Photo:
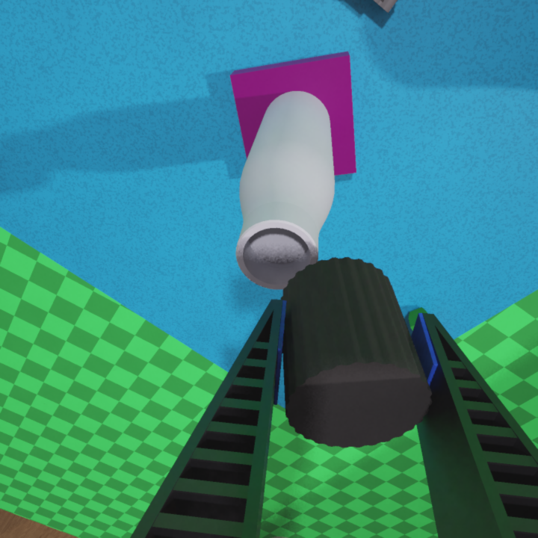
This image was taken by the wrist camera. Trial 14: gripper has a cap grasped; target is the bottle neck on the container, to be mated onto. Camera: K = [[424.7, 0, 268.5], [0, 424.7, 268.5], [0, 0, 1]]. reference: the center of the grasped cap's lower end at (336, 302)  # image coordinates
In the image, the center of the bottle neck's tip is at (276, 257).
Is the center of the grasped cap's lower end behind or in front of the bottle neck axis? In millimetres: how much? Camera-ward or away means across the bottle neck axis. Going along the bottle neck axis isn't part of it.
5 mm behind

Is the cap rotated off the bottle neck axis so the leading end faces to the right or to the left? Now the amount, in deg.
6° left

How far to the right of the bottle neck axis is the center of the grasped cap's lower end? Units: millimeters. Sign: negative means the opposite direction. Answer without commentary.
16

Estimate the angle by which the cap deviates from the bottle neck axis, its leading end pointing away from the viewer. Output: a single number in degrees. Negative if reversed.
-4

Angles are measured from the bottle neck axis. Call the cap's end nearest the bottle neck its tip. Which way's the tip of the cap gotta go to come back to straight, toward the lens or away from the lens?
Away

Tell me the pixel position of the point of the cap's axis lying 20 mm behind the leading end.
(349, 365)

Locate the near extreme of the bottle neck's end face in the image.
(276, 222)

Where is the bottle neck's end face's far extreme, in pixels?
(276, 289)

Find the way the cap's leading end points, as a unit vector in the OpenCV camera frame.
[-0.01, -0.61, 0.79]

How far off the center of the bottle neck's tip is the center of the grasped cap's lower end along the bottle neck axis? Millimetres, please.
12 mm

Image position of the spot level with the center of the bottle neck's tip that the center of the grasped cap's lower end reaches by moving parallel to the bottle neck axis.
(334, 274)

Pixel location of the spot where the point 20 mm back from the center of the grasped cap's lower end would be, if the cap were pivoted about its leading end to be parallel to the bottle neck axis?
(339, 361)

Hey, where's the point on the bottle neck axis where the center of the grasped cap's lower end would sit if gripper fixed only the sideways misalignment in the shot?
(272, 284)

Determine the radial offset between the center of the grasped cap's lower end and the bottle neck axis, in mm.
17
